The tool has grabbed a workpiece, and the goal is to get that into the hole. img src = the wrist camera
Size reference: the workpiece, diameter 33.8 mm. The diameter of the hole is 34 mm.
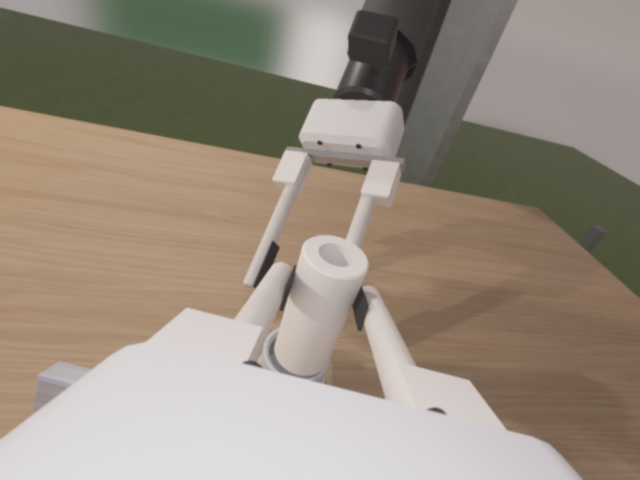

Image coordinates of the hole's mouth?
(297, 351)
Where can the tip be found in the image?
(302, 350)
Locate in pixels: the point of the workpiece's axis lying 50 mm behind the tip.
(323, 292)
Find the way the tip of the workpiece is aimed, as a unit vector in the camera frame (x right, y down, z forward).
[-0.26, 0.79, 0.56]
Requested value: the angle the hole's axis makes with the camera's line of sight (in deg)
38°
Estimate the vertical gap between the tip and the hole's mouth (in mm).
1.9 mm
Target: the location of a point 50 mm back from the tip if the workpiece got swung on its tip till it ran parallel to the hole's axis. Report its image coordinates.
(321, 292)
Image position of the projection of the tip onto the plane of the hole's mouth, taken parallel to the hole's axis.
(301, 352)
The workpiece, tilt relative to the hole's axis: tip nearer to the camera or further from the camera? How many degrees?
Nearer, 1°
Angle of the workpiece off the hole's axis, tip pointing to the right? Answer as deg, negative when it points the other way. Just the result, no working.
-1
